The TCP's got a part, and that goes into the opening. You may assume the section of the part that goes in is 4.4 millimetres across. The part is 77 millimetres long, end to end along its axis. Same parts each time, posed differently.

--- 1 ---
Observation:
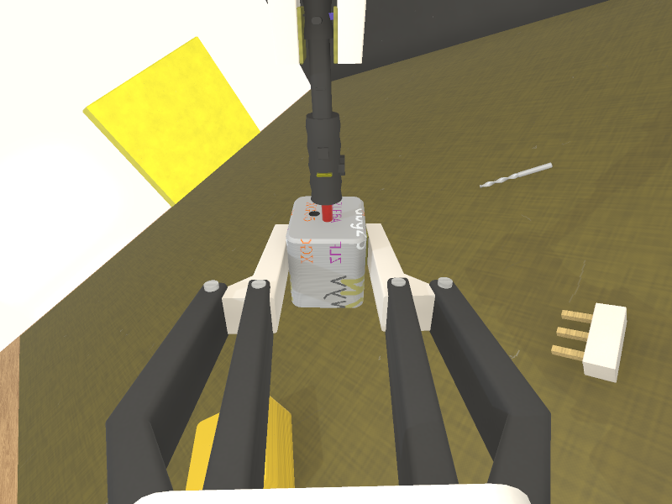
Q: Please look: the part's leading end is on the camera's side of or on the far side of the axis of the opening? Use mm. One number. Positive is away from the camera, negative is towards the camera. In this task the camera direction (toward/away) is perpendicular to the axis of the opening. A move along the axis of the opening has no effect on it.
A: -5.6
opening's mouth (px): (314, 213)
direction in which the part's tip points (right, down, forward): [0.03, 0.82, 0.56]

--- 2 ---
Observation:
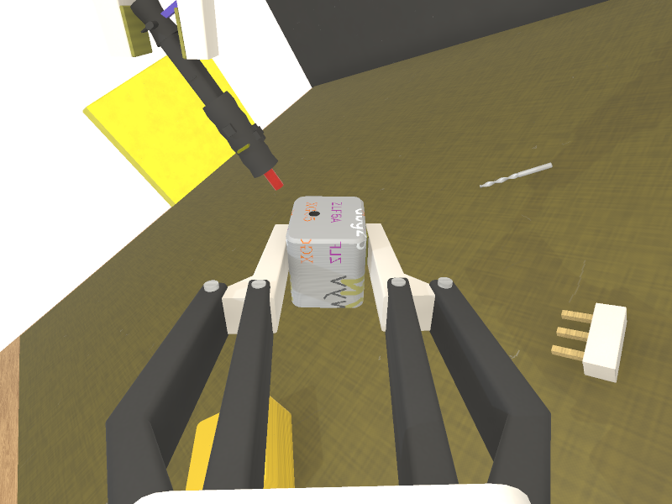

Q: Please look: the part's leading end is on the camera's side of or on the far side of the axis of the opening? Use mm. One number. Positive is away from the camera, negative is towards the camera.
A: 10.6
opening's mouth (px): (314, 213)
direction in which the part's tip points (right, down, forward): [0.51, 0.71, 0.48]

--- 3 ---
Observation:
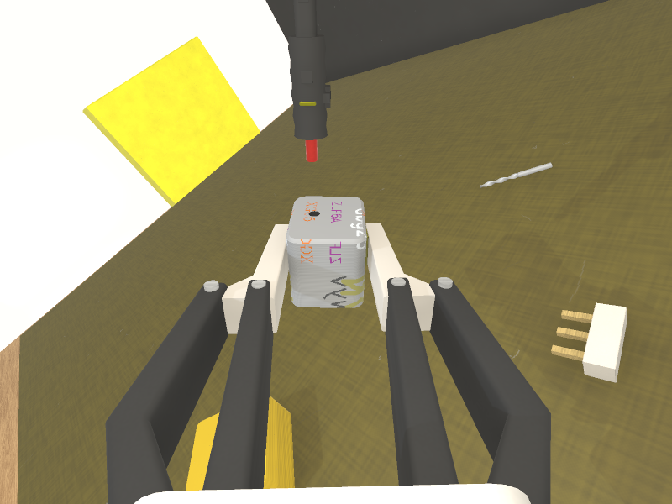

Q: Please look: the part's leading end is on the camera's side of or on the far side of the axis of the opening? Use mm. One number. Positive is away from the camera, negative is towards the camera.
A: 0.0
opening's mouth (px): (314, 213)
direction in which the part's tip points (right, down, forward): [0.01, 0.82, 0.57]
